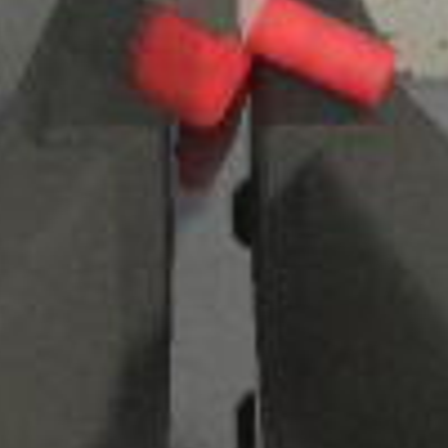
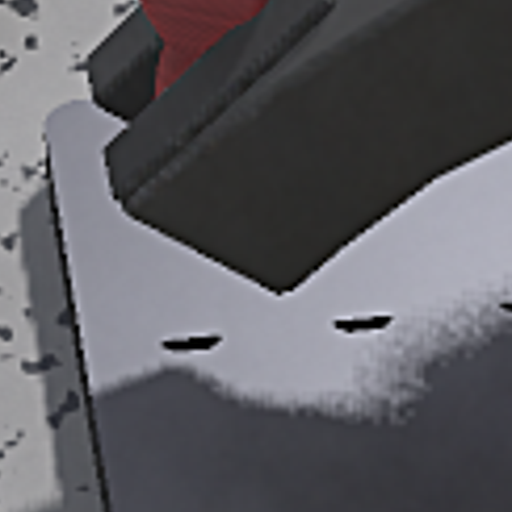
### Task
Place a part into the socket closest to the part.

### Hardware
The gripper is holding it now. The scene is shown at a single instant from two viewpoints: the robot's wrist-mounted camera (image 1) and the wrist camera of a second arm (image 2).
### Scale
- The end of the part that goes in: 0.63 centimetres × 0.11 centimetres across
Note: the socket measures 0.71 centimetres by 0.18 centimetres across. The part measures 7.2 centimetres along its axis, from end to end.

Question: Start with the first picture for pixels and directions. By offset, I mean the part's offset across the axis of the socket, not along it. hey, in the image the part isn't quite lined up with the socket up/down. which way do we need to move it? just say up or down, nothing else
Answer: up
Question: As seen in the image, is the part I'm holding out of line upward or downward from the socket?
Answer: downward
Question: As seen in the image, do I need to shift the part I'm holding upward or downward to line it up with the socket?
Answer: upward
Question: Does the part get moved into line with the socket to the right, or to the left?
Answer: right
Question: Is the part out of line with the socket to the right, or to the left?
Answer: left
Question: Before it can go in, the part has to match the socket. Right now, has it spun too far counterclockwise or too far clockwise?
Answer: clockwise
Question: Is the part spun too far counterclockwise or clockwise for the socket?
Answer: Clockwise
